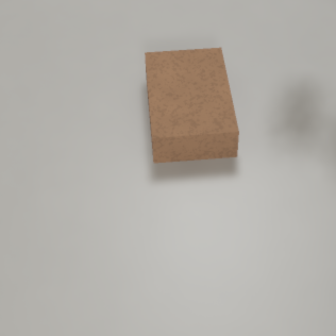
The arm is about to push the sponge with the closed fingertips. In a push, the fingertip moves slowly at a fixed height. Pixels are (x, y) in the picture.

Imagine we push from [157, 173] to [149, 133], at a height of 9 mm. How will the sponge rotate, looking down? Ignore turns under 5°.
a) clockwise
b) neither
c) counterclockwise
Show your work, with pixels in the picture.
In the picture, it goes mostly up.
The center of mass is at [189, 102]. Projected to the push's height, it's at [189, 107].
The push's line passes left of the center of mass.
Pushing up, left of the center of mass, turns it clockwise.
Answer: a
